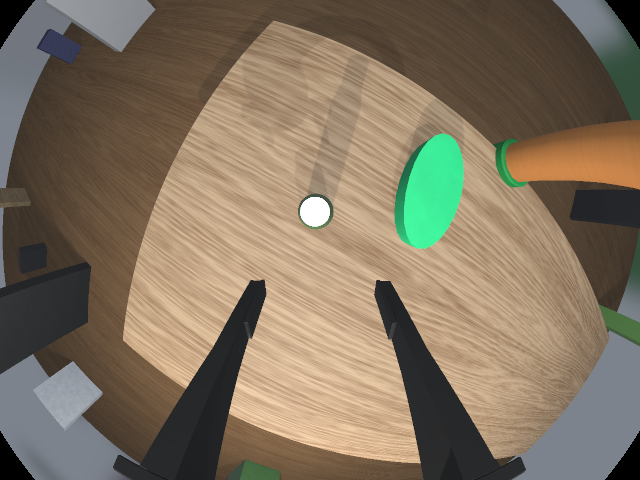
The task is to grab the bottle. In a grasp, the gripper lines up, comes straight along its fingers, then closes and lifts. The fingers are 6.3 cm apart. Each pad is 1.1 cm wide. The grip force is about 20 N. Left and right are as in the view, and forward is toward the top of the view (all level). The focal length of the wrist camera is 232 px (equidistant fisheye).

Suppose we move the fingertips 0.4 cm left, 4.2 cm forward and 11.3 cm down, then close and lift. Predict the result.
It's held firmly, and lifts cleanly.
